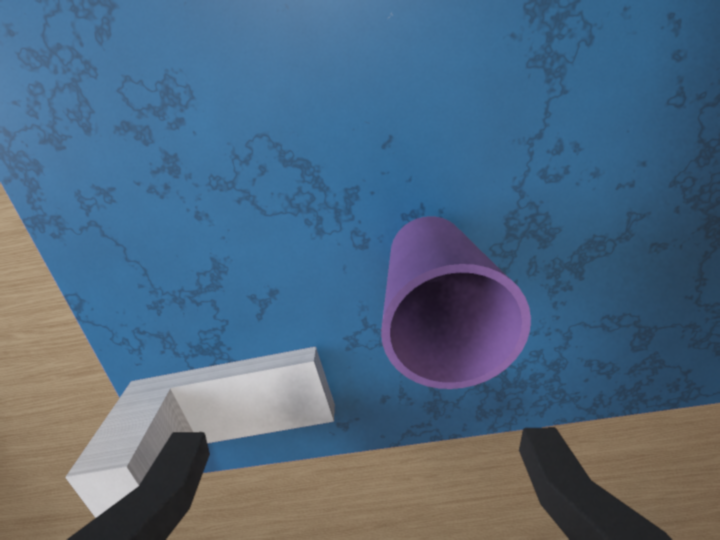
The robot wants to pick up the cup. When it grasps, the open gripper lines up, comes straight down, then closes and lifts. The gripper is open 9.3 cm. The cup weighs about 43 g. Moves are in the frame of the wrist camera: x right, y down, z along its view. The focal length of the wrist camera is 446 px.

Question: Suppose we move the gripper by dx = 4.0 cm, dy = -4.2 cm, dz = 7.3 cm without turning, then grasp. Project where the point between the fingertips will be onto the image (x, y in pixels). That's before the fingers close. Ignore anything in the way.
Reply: [448, 290]

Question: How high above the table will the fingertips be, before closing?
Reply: 5.3 cm

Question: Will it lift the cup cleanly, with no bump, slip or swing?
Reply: Yes.

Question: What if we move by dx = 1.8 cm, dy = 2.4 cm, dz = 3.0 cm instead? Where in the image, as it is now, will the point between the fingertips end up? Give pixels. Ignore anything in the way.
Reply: [411, 475]

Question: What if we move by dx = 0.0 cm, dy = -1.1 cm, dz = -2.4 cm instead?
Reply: [364, 435]
